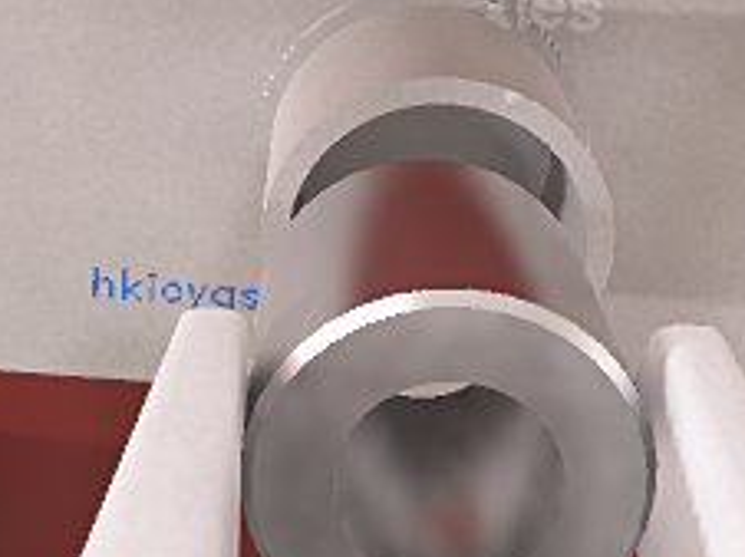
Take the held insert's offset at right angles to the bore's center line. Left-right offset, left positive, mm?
2.3 mm
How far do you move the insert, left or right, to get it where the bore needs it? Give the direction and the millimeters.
2.3 mm right
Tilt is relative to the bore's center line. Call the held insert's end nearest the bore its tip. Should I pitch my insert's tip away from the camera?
No.
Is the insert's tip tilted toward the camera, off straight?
No.
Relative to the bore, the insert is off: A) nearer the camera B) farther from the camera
A
